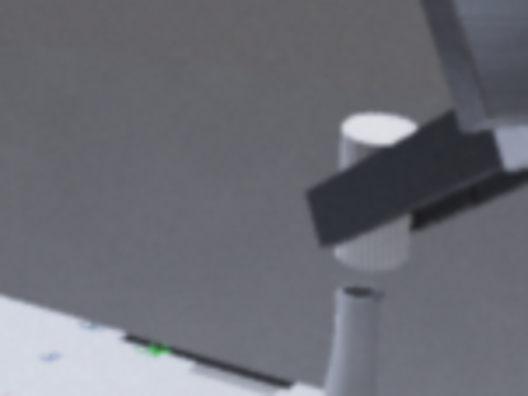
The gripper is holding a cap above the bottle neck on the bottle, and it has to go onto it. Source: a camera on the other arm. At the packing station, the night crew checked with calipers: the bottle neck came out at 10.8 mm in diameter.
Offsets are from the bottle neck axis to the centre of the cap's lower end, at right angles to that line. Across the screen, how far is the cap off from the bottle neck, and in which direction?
1.6 mm to the right

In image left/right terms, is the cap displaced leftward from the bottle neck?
No

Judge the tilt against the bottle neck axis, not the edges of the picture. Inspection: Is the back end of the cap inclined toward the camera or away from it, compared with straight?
The back end is inclined 10° toward the camera.

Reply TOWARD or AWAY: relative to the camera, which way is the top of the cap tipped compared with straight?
TOWARD
